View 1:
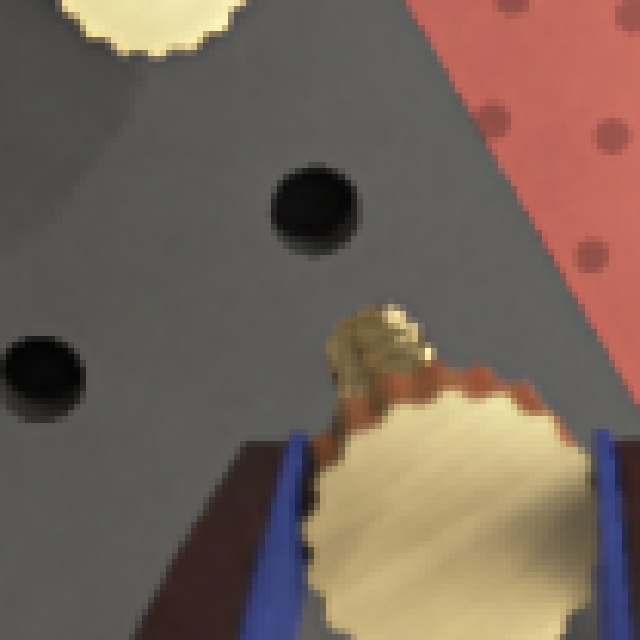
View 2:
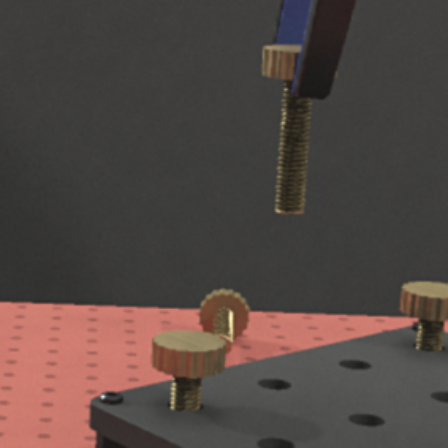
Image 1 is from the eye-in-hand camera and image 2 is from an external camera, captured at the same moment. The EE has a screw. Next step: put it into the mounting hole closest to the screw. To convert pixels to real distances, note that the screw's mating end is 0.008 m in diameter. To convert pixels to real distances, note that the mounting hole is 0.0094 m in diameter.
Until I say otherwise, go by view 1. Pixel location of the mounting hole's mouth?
(315, 211)
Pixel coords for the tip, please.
(374, 351)
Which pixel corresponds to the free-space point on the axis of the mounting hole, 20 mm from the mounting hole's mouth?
(335, 258)
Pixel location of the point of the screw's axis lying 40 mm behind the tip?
(448, 521)
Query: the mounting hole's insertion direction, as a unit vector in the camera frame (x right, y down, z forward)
[-0.22, -0.23, 0.95]
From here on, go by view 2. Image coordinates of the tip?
(289, 211)
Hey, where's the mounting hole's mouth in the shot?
(274, 384)
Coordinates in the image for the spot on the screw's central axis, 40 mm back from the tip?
(299, 61)
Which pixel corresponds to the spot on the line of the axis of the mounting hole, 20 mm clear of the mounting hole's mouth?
(279, 314)
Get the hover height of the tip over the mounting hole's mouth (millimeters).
48.7 mm
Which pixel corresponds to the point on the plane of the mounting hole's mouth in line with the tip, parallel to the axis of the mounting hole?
(276, 384)
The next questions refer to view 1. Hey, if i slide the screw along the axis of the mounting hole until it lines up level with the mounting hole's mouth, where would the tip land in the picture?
(316, 217)
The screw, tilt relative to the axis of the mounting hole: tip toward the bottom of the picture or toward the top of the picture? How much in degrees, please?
0°
